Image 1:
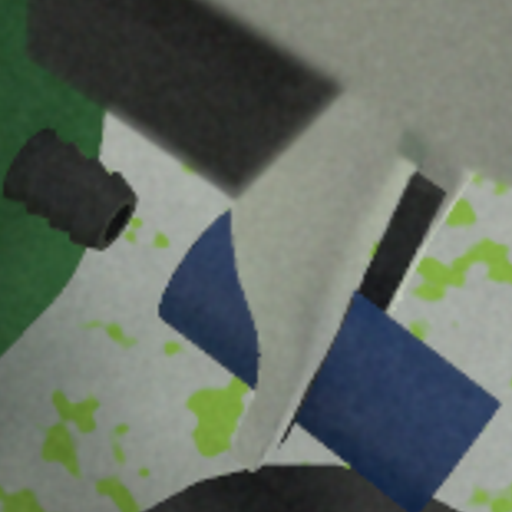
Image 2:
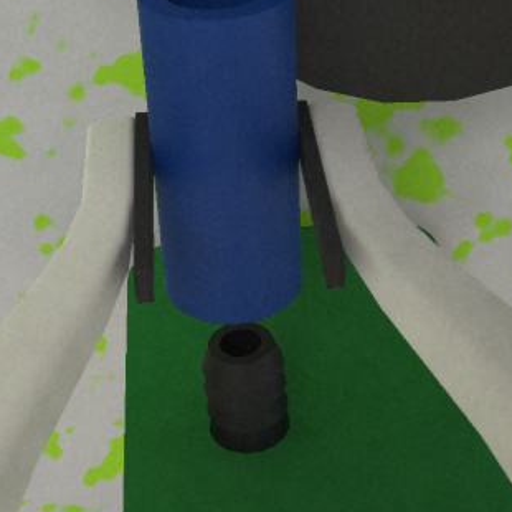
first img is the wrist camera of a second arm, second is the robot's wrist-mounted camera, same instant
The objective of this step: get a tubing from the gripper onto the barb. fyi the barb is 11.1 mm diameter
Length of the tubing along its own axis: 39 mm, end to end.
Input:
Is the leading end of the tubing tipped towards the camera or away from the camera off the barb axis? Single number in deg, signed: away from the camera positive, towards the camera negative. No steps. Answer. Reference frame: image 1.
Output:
1.1
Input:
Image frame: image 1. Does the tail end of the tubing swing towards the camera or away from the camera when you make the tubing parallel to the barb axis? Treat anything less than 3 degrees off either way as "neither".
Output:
neither
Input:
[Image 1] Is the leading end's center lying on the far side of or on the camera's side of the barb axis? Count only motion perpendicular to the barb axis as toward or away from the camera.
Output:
Camera's side
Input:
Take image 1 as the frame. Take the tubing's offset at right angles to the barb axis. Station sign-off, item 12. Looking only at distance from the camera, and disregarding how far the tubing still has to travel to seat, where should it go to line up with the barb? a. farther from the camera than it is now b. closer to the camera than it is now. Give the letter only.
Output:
a
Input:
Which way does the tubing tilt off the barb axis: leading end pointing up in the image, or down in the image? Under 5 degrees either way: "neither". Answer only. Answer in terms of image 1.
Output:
neither
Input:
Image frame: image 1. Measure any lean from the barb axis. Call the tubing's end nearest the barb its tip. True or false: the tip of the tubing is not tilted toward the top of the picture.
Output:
False
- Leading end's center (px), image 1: [200, 262]
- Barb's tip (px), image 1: [117, 222]
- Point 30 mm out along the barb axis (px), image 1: [311, 357]
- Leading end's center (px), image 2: [233, 282]
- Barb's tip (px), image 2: [240, 342]
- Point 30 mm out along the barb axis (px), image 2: [219, 147]
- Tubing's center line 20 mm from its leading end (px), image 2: [224, 143]
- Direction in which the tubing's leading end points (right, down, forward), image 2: [0.06, 0.86, 0.50]
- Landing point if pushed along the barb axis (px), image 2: [242, 358]
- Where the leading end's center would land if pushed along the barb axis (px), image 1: [120, 207]
